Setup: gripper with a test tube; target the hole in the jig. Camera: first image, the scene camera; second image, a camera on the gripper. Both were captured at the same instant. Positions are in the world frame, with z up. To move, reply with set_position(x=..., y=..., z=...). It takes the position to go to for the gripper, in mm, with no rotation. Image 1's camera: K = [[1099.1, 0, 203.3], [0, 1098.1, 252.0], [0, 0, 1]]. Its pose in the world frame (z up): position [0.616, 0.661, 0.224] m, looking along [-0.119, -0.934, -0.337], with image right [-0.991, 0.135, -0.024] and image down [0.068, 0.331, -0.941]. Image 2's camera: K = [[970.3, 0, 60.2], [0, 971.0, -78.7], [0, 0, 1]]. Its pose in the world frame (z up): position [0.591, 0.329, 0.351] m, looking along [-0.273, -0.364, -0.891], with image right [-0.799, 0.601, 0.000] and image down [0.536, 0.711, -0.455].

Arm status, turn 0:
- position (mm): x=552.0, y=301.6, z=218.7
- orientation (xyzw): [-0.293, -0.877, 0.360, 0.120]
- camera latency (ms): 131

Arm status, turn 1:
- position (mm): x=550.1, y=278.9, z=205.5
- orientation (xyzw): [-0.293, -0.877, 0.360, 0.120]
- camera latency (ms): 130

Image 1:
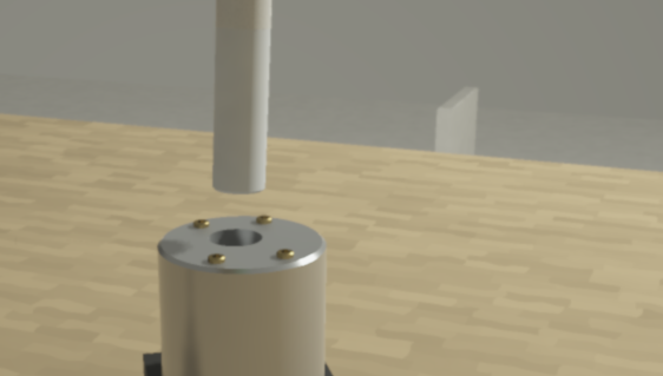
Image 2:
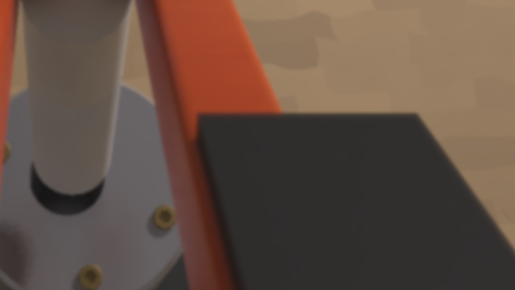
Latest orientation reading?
[-0.293, -0.877, 0.360, 0.120]
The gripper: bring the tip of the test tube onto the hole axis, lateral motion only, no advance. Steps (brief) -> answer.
Now at x=550.1, y=278.9, z=205.5
Move by x=1.4, y=0.0, z=0.0
x: 550.1 + 1.4 = 551.5
y: 278.9 + 0.0 = 278.9
z: 205.5 + 0.0 = 205.5
Final answer: set_position(x=551.5, y=278.9, z=205.5)
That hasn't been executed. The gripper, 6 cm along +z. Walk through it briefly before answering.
Now at x=550.1, y=278.9, z=205.5
Move by x=0.0, y=0.0, z=60.0
x: 550.1 + 0.0 = 550.1
y: 278.9 + 0.0 = 278.9
z: 205.5 + 60.0 = 265.5
Final answer: set_position(x=550.1, y=278.9, z=265.5)
